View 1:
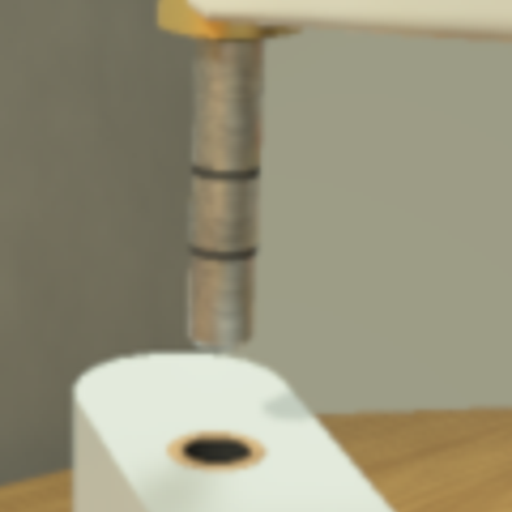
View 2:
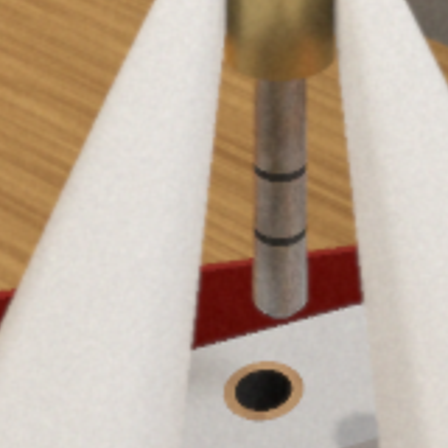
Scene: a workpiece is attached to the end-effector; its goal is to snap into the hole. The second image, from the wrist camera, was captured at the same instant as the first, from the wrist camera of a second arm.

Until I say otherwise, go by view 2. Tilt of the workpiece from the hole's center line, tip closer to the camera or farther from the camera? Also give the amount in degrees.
1° farther

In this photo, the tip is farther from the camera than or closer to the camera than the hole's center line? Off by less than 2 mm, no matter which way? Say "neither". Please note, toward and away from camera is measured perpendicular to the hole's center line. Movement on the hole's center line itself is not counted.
neither

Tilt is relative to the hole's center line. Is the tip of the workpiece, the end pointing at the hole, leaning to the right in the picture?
No
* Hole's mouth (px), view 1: x=216, y=451
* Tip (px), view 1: x=219, y=344
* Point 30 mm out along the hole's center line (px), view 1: x=224, y=146
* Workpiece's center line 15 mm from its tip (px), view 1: x=225, y=189
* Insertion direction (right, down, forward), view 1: [-0.02, 0.88, 0.47]
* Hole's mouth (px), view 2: x=263, y=390
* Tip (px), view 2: x=280, y=305
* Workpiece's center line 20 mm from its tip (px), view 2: x=280, y=138
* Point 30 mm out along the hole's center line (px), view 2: x=247, y=138
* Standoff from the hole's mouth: 9.9 mm
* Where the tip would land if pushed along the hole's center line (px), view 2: x=285, y=389
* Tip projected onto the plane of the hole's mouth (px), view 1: x=217, y=440

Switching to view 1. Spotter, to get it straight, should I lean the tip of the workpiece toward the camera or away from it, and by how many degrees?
Away from the camera, 4°

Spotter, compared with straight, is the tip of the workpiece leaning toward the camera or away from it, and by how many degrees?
Toward the camera, 4°
